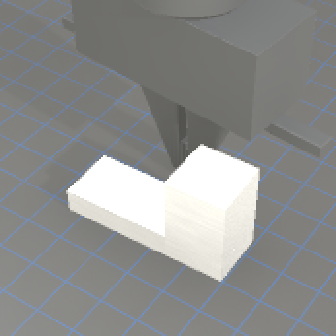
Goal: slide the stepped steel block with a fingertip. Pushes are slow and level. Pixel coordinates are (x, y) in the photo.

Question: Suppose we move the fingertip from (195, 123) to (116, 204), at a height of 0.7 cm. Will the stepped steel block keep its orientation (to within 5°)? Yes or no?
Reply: No
